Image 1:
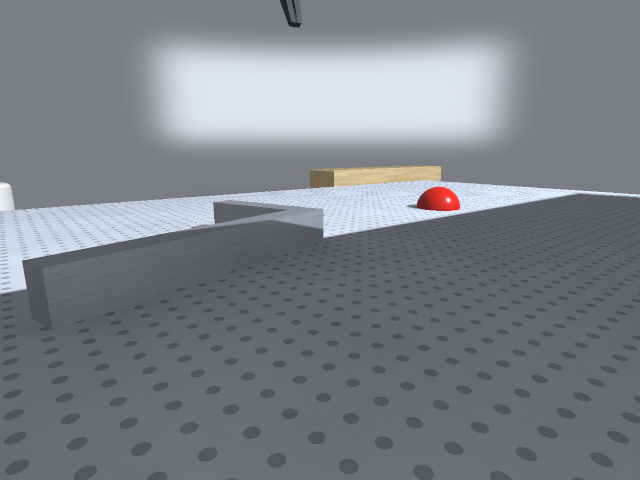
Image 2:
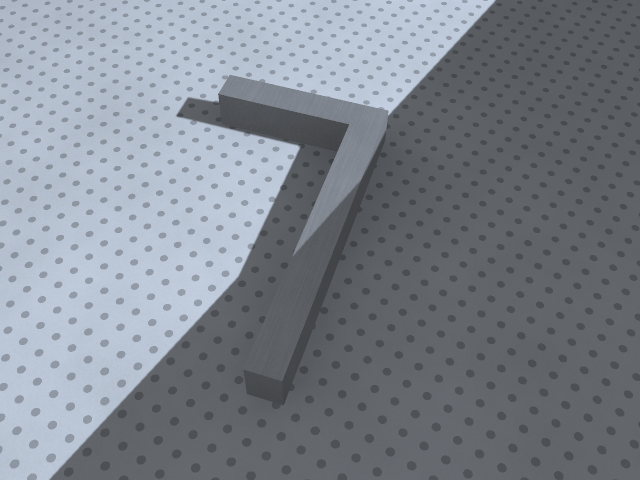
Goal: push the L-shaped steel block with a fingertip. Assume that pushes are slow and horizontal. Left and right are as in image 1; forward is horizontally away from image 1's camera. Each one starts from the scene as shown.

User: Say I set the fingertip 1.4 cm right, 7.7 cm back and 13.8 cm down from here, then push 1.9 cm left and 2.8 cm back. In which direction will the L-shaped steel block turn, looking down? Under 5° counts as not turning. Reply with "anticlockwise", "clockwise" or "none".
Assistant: none

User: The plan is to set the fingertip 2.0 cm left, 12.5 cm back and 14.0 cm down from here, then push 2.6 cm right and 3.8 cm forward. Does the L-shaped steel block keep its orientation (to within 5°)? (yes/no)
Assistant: yes

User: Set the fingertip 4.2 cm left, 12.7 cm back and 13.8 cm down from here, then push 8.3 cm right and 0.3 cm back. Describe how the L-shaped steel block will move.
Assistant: It slides, and turns clockwise by about 25° (seen from above).

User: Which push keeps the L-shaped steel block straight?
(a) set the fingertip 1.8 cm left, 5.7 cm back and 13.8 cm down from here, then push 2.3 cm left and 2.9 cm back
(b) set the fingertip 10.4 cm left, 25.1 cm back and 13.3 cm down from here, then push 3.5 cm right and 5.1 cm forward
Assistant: (b)
